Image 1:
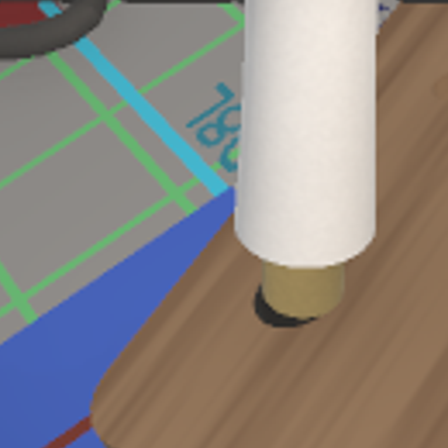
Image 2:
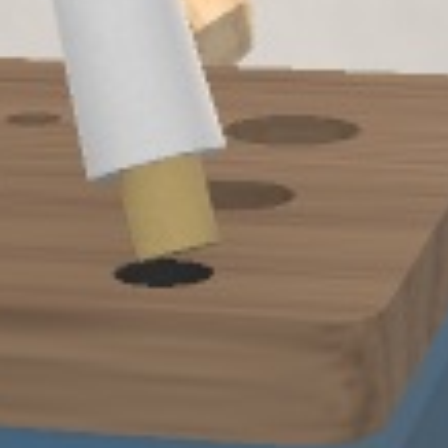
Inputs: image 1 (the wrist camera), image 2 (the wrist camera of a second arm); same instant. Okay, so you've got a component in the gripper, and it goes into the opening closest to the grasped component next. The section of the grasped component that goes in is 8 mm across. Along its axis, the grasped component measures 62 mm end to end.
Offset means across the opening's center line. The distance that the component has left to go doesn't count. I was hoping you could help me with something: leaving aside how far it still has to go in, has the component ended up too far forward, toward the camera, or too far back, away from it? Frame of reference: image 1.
forward

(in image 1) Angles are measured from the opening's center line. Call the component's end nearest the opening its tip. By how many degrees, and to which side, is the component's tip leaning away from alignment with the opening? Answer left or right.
23 degrees, left

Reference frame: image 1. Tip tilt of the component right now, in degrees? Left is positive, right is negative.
+23°

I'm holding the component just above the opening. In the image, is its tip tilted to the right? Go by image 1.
No
